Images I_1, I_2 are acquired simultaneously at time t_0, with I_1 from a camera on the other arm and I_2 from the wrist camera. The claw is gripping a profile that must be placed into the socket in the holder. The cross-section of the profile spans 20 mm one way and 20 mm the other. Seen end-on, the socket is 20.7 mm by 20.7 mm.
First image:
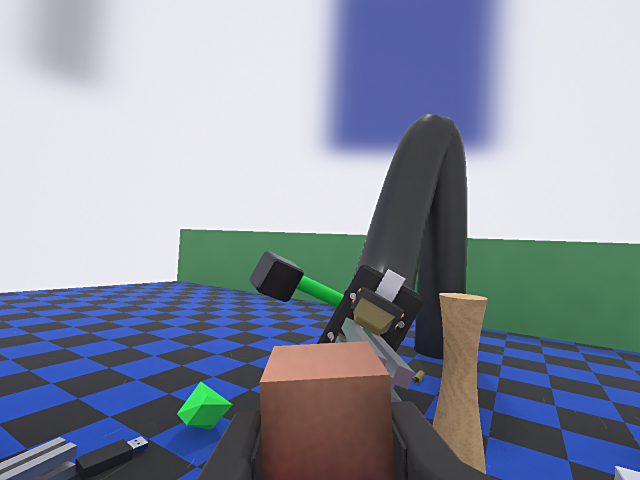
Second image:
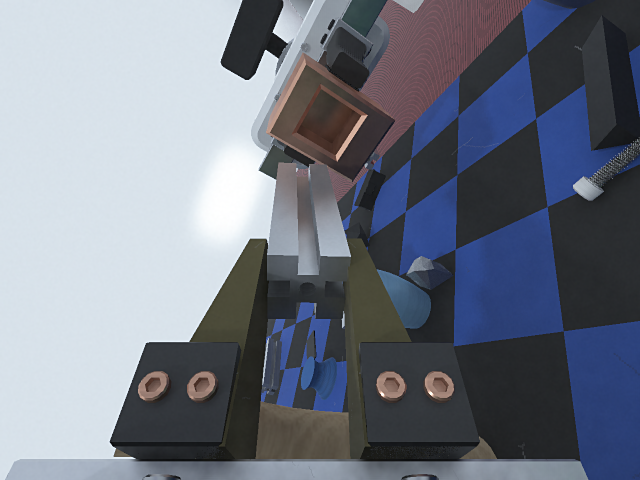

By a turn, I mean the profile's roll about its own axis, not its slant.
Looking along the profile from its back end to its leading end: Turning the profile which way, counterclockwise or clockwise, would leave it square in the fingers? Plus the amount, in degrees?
4° counterclockwise
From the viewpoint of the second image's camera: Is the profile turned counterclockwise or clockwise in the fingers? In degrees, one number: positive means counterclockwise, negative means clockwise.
-4
